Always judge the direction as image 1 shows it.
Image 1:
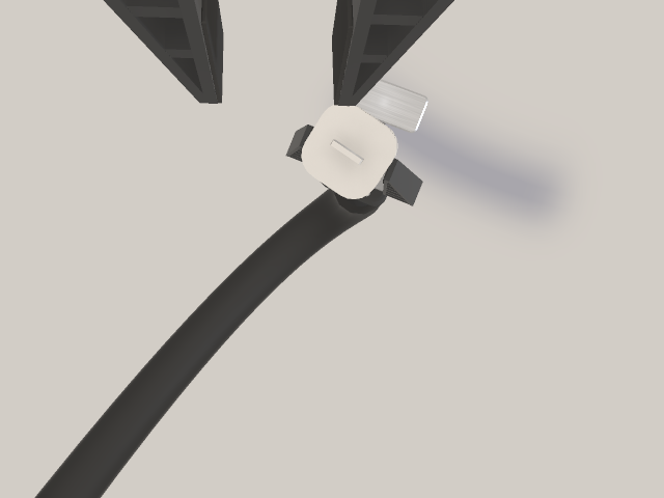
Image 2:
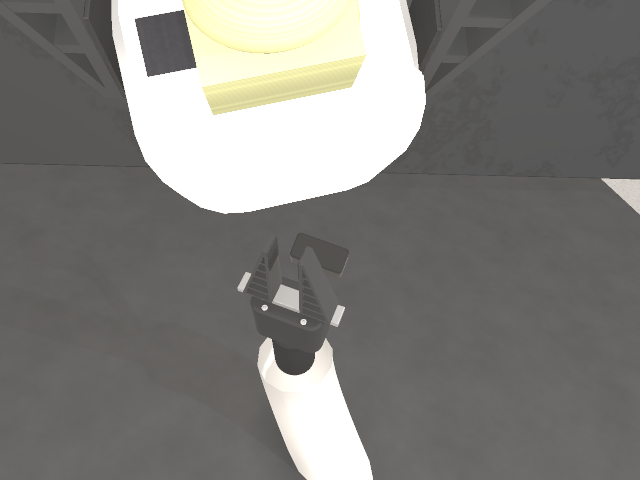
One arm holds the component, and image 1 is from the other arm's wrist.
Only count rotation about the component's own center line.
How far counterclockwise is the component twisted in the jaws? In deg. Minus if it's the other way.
-12
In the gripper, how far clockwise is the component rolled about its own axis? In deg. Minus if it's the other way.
12
